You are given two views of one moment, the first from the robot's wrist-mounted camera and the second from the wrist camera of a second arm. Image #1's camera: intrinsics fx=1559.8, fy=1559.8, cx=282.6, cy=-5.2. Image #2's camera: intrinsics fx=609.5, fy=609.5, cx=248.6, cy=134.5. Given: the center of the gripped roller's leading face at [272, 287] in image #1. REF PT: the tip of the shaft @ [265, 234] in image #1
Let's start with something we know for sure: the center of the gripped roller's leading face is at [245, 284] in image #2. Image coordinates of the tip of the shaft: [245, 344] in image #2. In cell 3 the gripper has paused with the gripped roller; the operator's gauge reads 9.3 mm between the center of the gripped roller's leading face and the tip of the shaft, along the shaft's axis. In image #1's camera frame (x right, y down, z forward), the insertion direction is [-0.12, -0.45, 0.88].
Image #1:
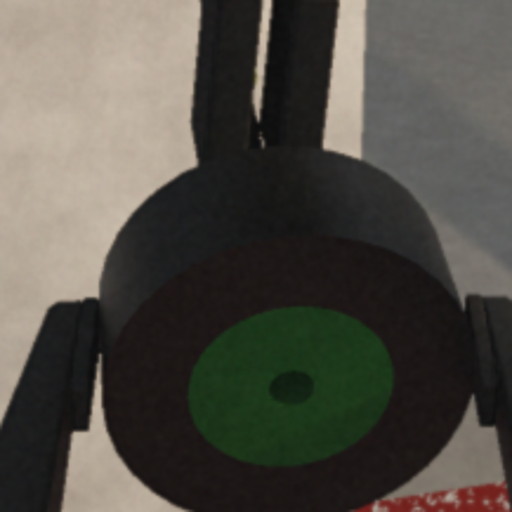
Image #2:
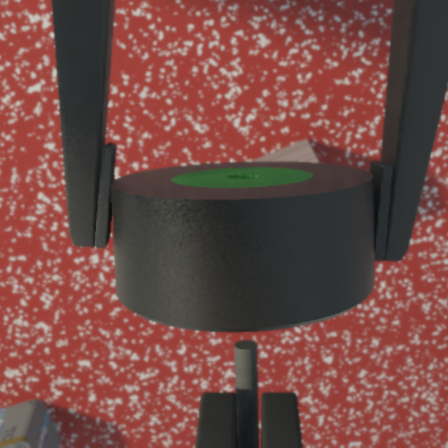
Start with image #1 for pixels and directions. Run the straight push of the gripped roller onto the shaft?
Yes. It's lined up and straight, so guide it straight on.
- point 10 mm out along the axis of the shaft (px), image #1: [275, 287]
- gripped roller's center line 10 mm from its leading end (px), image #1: [283, 346]
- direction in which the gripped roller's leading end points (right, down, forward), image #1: [-0.12, -0.46, 0.88]
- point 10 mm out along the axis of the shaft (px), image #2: [244, 280]
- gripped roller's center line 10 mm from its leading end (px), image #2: [243, 219]
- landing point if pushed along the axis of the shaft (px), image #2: [246, 343]
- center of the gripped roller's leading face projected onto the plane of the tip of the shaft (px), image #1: [263, 238]
